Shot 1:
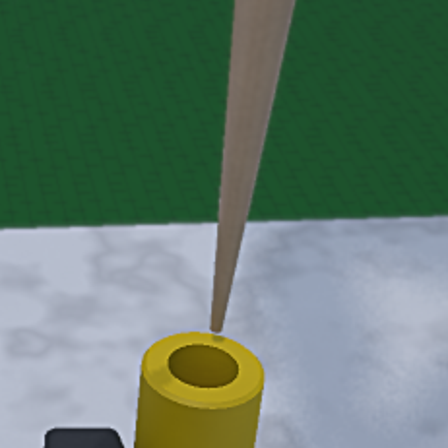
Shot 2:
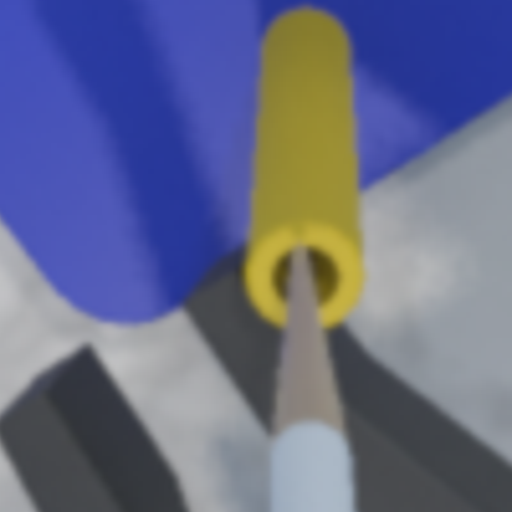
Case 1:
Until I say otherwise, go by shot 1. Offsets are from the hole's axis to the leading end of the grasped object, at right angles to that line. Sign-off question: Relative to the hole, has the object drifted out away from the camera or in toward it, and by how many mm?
Out away from the camera, 3.5 mm
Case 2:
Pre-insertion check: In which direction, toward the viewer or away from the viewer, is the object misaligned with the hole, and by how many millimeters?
Away from the viewer, 3.5 mm
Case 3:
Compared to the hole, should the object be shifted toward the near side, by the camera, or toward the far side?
Toward the near side, 3.5 mm.
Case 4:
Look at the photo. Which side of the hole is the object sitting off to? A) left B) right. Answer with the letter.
B
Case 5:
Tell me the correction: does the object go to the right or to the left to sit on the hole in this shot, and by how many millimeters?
To the left, 0.8 millimeters
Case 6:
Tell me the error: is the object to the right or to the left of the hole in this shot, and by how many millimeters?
To the right, 0.8 millimeters
